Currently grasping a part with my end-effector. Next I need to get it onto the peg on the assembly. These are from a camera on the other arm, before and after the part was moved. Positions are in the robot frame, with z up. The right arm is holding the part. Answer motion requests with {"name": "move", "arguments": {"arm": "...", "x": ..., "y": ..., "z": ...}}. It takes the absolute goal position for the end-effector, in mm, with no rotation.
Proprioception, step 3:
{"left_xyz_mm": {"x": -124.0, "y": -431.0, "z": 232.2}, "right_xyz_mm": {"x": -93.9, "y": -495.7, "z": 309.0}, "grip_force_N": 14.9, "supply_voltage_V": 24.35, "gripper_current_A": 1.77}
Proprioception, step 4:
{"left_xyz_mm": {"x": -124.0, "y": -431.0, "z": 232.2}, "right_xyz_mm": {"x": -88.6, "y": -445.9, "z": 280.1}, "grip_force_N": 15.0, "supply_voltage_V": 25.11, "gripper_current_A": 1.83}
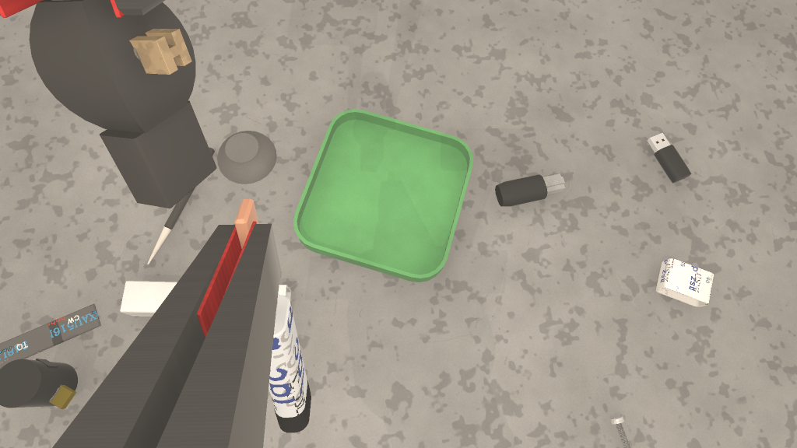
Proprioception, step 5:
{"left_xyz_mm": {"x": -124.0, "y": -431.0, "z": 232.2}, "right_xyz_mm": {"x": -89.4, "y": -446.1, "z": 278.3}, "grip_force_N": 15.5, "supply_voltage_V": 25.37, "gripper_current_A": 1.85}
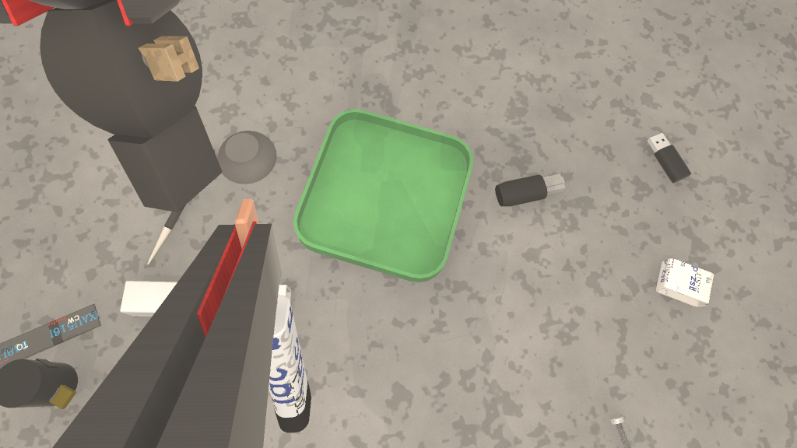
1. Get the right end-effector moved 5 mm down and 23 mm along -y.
{"name": "move", "arguments": {"arm": "right", "x": -89.4, "y": -469.1, "z": 273.3}}

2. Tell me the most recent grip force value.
15.5 N

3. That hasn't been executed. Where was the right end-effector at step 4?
{"x": -88.6, "y": -445.9, "z": 280.1}
